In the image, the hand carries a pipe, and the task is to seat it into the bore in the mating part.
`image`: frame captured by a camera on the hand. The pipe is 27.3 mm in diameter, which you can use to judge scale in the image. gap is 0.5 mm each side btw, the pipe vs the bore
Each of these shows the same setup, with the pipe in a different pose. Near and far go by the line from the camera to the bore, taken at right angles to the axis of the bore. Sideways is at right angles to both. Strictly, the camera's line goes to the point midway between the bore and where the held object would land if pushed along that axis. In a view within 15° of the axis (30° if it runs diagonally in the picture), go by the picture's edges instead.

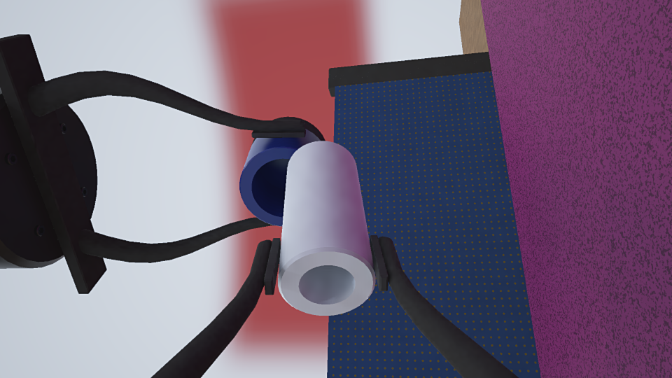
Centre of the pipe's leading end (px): (322, 171)

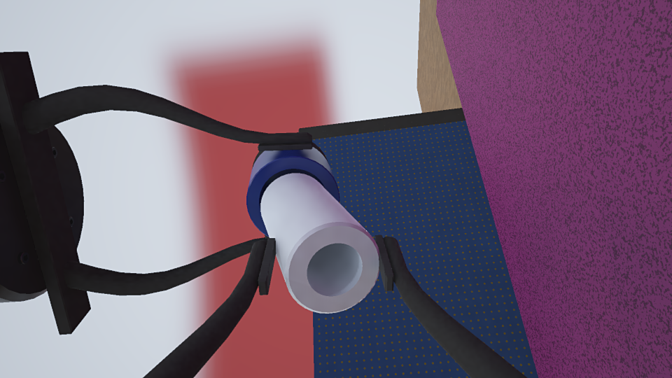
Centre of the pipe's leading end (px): (294, 206)

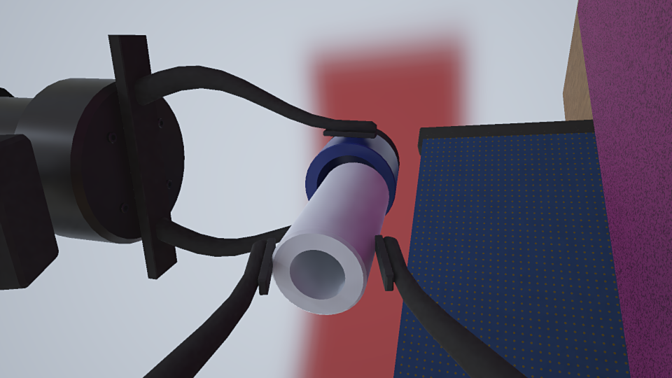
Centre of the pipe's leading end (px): (355, 195)

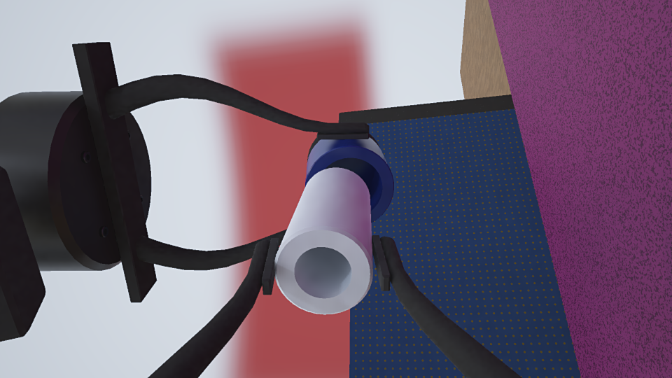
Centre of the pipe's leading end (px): (336, 200)

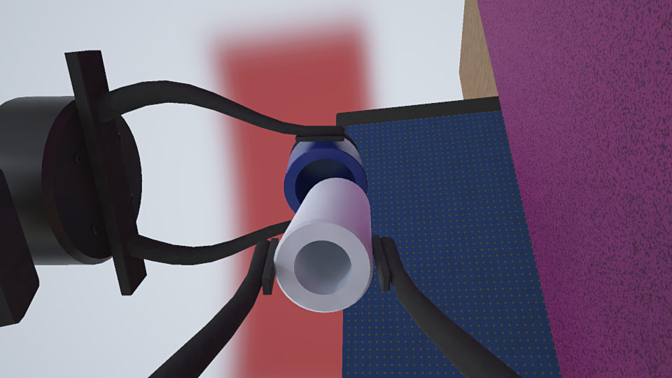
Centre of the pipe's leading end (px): (336, 210)

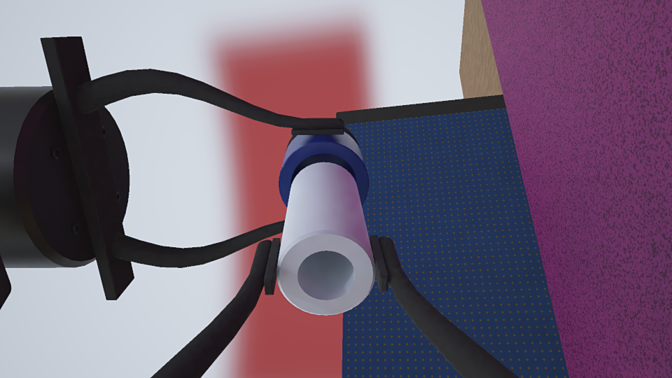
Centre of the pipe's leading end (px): (324, 194)

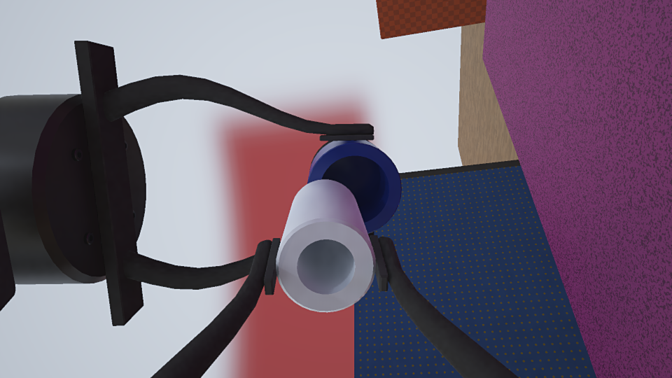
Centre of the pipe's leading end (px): (324, 212)

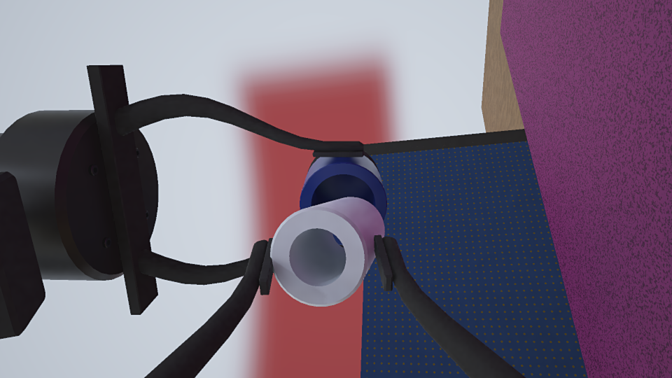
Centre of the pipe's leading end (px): (351, 230)
